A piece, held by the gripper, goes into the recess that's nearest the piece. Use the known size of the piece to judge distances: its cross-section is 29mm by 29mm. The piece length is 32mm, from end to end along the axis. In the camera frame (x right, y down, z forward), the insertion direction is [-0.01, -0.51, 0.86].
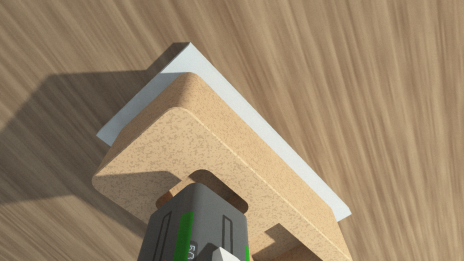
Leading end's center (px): x=198, y=220
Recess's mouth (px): x=202, y=206
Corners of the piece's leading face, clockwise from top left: x=144, y=220, x=195, y=178, x=251, y=220, x=200, y=254
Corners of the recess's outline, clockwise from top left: x=150, y=204, x=202, y=164, x=253, y=207, x=202, y=240
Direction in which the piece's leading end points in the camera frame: [-0.01, -0.51, 0.86]
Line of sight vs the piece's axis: 47°
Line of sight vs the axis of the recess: 45°
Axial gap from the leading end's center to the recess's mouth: 0.0084 m
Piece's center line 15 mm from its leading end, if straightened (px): x=194, y=253
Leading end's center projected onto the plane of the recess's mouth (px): x=200, y=204
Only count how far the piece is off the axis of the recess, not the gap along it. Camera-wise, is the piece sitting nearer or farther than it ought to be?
nearer
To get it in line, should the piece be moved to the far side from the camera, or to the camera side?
To the far side from the camera, 0.9 mm.
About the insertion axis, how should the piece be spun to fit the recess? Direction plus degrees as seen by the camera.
CW 3°
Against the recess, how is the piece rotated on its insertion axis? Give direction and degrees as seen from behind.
Anticlockwise 3°
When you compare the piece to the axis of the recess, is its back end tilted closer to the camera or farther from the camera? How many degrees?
0°
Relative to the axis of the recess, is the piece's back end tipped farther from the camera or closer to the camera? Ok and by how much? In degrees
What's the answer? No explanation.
0°
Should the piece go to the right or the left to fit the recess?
It should go to the right.
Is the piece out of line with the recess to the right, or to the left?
left
